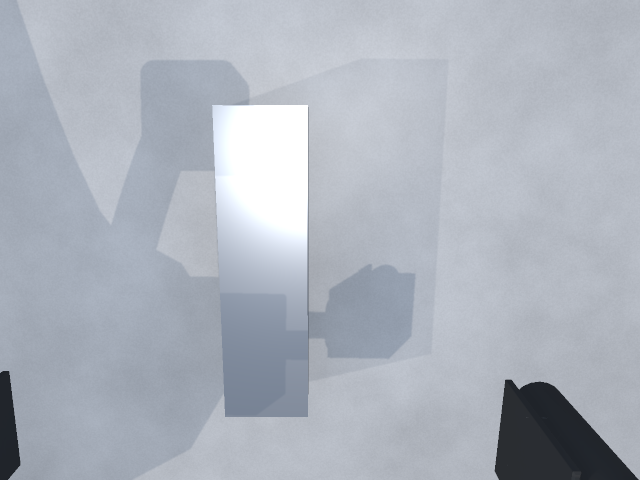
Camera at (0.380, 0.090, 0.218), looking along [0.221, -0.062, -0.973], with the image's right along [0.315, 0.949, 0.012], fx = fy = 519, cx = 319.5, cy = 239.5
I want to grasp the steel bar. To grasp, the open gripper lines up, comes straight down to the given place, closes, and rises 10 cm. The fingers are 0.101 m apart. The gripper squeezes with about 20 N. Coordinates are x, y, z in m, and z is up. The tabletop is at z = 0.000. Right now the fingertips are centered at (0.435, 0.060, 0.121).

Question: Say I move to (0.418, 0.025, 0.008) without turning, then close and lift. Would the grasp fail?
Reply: No

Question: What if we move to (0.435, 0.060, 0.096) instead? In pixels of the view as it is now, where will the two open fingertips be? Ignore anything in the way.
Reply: (71, 362) and (465, 369)
